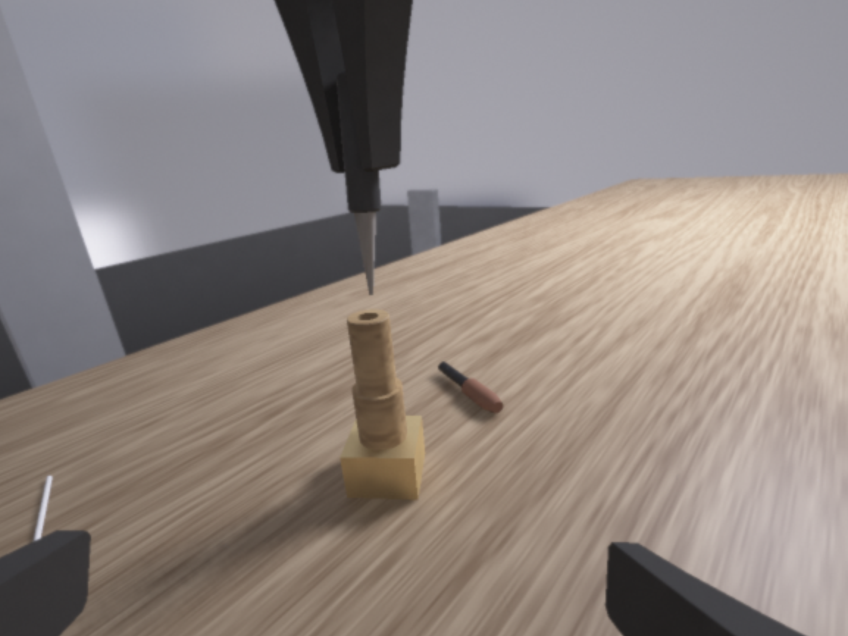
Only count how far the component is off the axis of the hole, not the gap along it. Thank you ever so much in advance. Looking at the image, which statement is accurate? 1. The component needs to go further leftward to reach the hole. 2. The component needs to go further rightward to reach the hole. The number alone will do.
1

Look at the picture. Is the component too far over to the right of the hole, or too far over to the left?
right

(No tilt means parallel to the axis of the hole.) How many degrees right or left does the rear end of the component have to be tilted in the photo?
2.7° left.

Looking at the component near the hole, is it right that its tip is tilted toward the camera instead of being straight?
Yes
